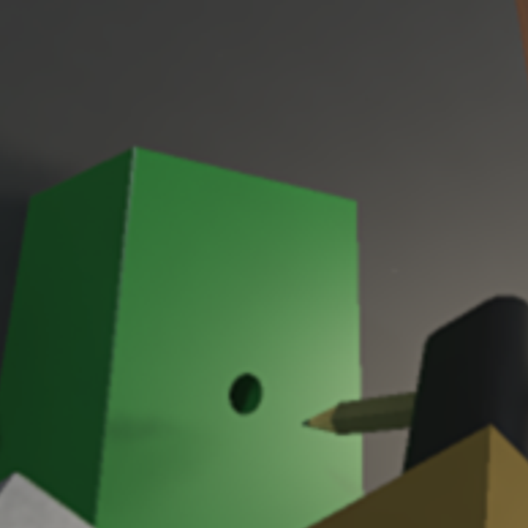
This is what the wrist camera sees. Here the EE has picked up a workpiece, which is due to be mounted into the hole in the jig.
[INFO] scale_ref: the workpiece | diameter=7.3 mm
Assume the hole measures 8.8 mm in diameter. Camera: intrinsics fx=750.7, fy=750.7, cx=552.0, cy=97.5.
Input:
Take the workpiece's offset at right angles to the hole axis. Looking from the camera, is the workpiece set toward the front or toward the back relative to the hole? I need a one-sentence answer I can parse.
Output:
It is set toward the back.

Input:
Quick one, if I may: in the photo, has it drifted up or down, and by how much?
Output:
Down, 8 mm

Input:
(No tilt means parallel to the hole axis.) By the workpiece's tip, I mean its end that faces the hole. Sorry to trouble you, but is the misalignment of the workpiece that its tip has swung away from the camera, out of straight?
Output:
Yes

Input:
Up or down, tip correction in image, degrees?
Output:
Down 1.6°
